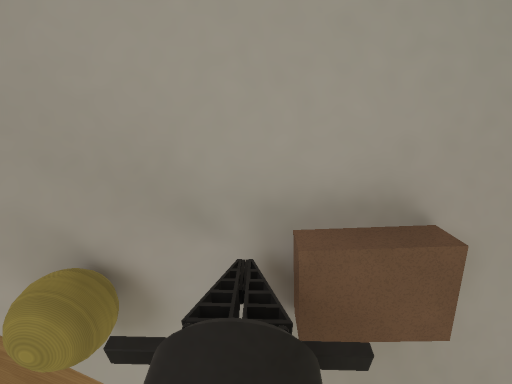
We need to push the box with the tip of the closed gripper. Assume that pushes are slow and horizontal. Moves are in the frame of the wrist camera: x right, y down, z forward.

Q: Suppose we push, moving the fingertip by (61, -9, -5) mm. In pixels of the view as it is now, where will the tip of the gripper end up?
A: (355, 252)

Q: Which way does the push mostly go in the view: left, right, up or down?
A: right

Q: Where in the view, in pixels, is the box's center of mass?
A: (368, 283)

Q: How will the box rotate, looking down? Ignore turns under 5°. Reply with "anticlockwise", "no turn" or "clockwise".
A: clockwise

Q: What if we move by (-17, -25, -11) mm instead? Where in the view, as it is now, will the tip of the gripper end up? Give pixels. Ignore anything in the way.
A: (211, 224)

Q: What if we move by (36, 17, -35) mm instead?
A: (324, 328)

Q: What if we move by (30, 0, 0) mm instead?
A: (297, 265)

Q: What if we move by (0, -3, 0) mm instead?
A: (245, 261)
